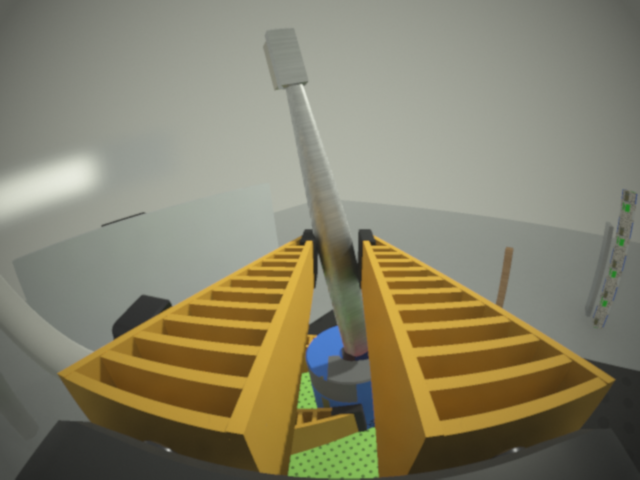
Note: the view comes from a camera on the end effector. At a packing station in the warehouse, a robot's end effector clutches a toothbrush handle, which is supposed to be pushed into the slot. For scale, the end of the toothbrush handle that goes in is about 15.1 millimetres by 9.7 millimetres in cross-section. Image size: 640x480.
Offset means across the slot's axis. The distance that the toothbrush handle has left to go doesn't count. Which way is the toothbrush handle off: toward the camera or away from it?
Toward the camera, 5.6 mm.

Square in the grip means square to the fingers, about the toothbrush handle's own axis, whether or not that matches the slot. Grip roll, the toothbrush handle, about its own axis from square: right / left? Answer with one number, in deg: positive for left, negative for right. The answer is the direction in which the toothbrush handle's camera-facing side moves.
-27

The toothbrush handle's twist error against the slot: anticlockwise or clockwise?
The twist error is anticlockwise.

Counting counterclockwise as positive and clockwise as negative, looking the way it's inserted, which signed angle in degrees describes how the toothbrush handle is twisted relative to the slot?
27°

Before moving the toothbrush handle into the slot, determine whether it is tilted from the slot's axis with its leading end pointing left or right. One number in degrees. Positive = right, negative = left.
7

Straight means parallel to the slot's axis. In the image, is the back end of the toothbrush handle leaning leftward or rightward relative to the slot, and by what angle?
Leftward, 7°

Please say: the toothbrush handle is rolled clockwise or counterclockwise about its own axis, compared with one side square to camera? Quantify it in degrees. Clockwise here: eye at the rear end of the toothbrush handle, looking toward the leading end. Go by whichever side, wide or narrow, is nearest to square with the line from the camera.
Counterclockwise, 21 degrees

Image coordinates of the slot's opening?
(357, 351)

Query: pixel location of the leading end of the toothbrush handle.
(360, 350)

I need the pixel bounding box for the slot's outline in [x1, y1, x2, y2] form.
[339, 343, 375, 361]

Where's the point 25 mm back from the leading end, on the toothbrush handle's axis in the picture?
(350, 310)

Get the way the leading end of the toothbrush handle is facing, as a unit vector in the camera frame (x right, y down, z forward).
[0.24, 0.92, 0.30]

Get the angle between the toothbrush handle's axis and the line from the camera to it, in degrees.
49 degrees

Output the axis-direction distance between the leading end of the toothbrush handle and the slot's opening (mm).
5.6 mm

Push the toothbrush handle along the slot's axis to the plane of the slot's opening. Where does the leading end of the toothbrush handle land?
(360, 358)
